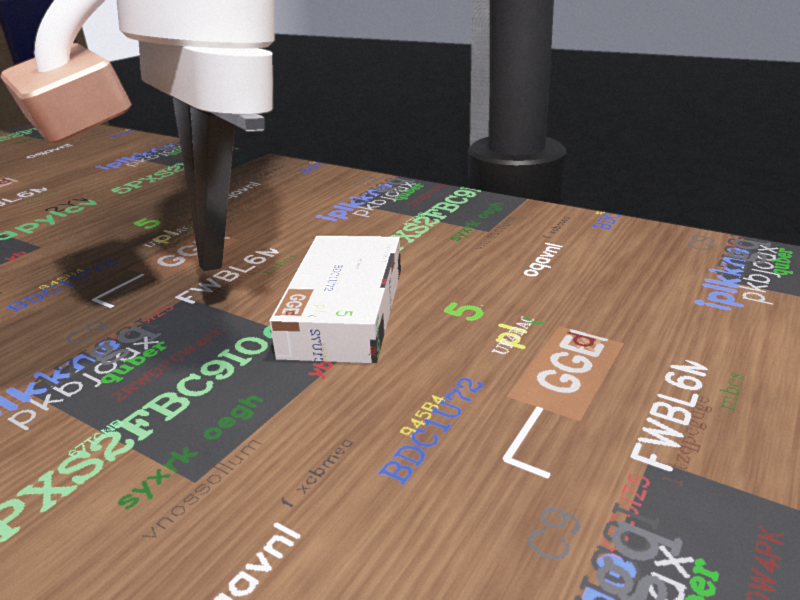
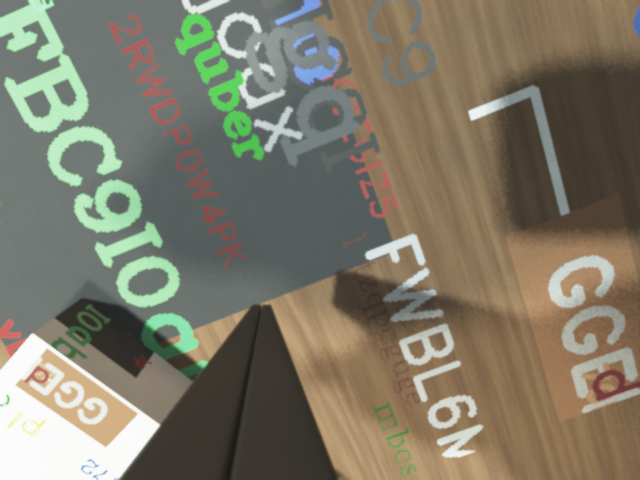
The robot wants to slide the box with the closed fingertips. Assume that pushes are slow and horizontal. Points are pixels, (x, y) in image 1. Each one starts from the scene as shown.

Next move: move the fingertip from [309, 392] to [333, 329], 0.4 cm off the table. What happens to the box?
It slides along with almost no turn.

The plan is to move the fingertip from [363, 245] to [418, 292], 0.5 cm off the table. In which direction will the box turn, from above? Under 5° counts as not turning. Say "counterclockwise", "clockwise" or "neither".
clockwise

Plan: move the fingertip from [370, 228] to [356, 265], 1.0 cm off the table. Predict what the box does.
It slides along with almost no turn.
